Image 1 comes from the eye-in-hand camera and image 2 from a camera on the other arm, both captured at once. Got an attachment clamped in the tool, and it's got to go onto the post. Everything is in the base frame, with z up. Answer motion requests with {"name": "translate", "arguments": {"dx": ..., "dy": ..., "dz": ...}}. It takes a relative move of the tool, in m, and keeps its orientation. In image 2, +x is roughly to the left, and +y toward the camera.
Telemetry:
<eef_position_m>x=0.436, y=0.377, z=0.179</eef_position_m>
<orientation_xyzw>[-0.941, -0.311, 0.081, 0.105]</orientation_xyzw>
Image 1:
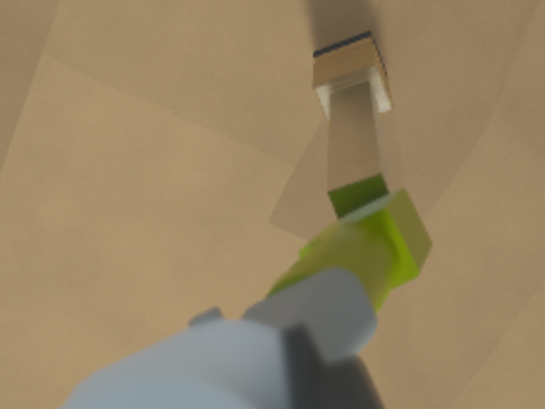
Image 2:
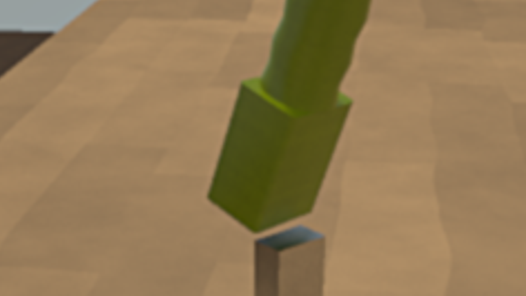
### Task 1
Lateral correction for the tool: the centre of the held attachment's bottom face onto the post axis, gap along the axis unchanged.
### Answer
{"name": "translate", "arguments": {"dx": -0.005, "dy": 0.004, "dz": 0.000}}

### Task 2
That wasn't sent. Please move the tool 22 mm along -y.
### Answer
{"name": "translate", "arguments": {"dx": 0.000, "dy": -0.022, "dz": 0.000}}
